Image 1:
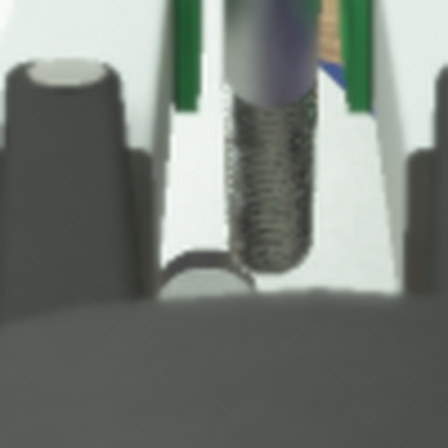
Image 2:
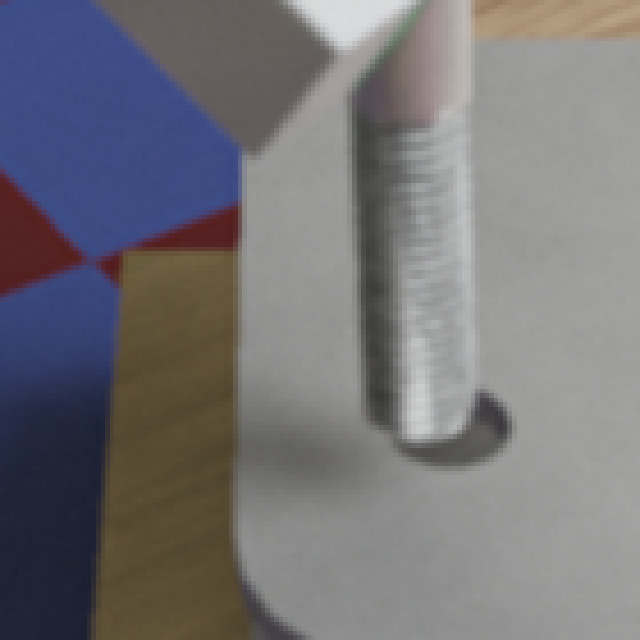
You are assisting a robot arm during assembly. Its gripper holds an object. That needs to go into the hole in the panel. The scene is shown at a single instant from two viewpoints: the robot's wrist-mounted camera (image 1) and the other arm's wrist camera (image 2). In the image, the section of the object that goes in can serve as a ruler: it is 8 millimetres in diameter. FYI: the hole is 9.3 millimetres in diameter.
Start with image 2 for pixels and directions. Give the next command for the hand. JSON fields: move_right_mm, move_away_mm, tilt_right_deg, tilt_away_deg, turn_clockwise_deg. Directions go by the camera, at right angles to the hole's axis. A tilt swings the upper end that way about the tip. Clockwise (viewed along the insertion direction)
{"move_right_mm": 2.3, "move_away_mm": 5.4, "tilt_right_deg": 2, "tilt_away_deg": -1, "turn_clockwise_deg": 0}
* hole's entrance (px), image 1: (205, 291)
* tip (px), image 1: (268, 240)
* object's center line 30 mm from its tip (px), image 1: (271, 42)
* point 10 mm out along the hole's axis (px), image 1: (203, 229)
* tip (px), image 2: (417, 408)
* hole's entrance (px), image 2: (448, 425)
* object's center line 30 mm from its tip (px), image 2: (408, 45)
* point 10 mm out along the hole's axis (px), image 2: (451, 321)
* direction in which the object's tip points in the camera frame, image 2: [0.00, 0.77, 0.64]
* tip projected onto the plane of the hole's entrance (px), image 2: (416, 474)
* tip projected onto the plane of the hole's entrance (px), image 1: (268, 279)

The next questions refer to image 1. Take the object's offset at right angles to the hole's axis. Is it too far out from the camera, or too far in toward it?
Too far out from the camera, 1.1 mm.

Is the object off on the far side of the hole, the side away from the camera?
Yes
